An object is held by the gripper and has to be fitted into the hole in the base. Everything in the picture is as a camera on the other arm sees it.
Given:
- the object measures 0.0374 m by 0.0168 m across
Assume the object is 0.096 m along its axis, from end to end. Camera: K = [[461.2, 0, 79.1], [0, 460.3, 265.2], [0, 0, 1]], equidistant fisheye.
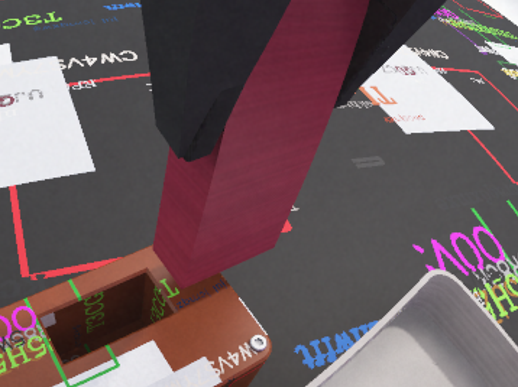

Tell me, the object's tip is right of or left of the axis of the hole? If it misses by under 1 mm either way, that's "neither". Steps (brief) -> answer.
Tip at (215, 248), hole at (107, 314)
Gap along the axis ≈ 12.4 mm
Pushed straight in, it lands at (209, 271)
Its miss has a component of 94.0 px right
Scale that way ≈ 3.07 px/mm
Offset = 94.0 / 3.07 = 30.6 mm
Answer: Right
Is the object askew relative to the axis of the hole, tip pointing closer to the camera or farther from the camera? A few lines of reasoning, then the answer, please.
If it were straight, the object would be seen about 40° from end-on
It's seen about 42° from end-on
Its upper end leans 42 - 40 = 2° farther from the camera, so its tip points closer to the camera
Answer: Closer
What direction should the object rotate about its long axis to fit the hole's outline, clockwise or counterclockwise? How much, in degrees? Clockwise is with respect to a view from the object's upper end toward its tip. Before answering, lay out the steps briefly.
Across its tip, its midline runs from (200, 230) to (230, 267)
Matched to the hole, that would run from (200, 230) to (230, 267)
So it's rolled about 0°
Answer: 0°
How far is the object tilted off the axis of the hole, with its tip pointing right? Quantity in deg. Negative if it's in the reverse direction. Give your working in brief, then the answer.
Tip at (215, 248)
50 mm back along its center line: (256, 116)
If it were straight, that would be at (248, 119)
The difference has a component of 8.6 px right
At about 4.06 px/mm, that's 8.6 / 4.06 = 2.1 mm
Its upper end leans asin(2.1 / 50) = 2° that way, so its tip points left
Answer: -2
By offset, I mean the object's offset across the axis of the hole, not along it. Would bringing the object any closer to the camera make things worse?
No
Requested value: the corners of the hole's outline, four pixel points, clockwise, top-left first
(39, 316), (146, 270), (174, 311), (62, 363)
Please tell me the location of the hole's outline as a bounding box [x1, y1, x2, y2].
[39, 270, 174, 363]
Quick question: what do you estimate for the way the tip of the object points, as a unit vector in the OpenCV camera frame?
[0.01, 0.61, 0.79]
